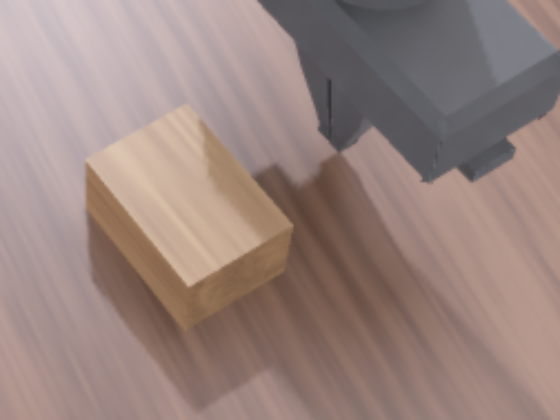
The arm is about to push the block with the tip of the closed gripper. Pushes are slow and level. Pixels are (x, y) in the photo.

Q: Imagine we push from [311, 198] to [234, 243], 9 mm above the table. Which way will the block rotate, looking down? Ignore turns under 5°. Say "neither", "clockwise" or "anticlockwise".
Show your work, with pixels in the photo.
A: In the photo, it goes mostly left.
The center of mass is at [185, 215]. Projected to the push's height, it's at [185, 224].
The push's line passes below the center of mass.
Pushing left, below the center of mass, turns it clockwise.
Answer: clockwise
